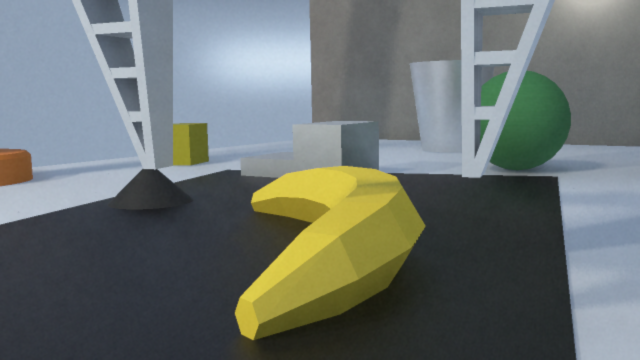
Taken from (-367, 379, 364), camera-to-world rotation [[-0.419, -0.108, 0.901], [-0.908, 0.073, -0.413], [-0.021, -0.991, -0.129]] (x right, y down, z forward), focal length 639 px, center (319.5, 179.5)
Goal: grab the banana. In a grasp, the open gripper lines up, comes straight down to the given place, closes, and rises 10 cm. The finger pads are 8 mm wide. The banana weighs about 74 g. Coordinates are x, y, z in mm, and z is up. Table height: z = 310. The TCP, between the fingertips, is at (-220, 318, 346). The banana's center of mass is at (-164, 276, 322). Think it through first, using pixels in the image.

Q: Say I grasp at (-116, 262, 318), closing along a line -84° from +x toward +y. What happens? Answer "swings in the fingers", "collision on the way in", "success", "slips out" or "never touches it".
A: Open fingertips: (240, 214) and (399, 195)
Their height above the table: 8 mm
Way in: clear.
The fingers overlap it by 17 mm from their tips.
Width at the pads: 27 mm
Once gripped, the pads press on it head-on.
Weight: about 74 g
Center of mass: (346, 215), 49 mm horizontally from the middle of where it's gripped
The pads can hold that.
Answer: success
